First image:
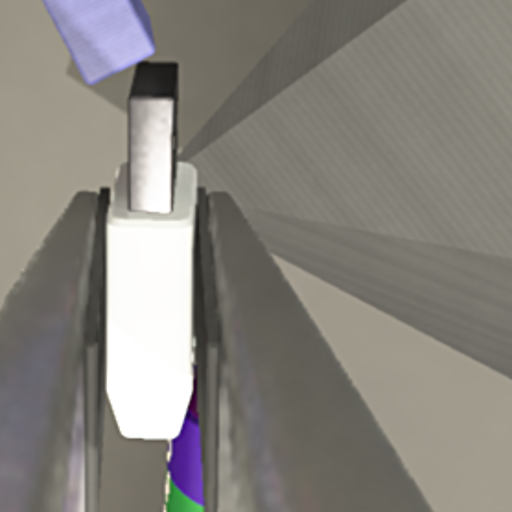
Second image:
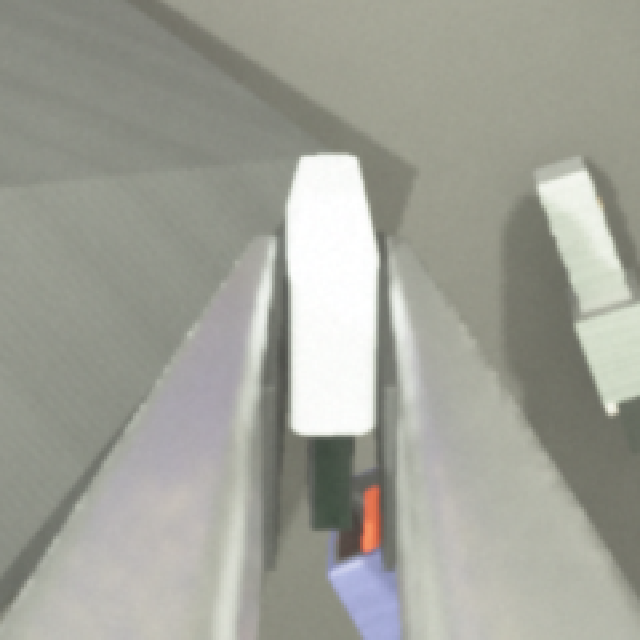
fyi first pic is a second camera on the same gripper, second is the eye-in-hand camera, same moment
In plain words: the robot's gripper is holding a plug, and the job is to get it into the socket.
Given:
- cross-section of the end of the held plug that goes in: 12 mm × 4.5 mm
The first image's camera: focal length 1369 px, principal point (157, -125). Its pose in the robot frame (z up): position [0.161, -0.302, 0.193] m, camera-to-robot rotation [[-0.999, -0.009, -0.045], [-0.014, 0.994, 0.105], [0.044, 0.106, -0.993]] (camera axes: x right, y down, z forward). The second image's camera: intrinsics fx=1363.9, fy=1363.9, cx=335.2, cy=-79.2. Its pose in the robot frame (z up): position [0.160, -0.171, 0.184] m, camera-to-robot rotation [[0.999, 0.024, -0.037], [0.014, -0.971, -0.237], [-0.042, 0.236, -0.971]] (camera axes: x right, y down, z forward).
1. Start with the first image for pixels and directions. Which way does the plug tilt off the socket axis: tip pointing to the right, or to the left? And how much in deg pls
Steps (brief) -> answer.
Tip at (154, 78)
30 mm back along its center line: (152, 349)
If it were straight, that would be at (284, 326)
The difference has a component of 128.6 px to the left
At about 9.55 px/mm, that's 128.6 / 9.55 = 13.5 mm
Its rear end leans asin(13.5 / 30) = 27° that way, so its tip points to the right
Answer: 27° right
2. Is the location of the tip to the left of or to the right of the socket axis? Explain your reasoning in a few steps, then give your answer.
Tip at (154, 78), socket at (121, 52)
Gap along the axis ≈ 3.8 mm
Pushed straight in, it lands at (137, 46)
Its miss has a component of 17.0 px to the right
Scale that way ≈ 9.81 px/mm
Offset = 17.0 / 9.81 = 1.7 mm
Answer: right
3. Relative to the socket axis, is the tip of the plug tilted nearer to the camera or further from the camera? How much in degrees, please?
7° nearer
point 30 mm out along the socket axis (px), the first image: (251, 300)
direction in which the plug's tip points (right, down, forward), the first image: [0.01, -0.99, -0.17]
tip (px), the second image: (328, 497)
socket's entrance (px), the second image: (360, 514)
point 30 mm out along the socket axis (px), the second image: (230, 289)
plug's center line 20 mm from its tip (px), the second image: (329, 324)
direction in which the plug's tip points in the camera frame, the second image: [-0.01, 0.99, 0.17]
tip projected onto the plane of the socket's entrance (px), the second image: (344, 525)
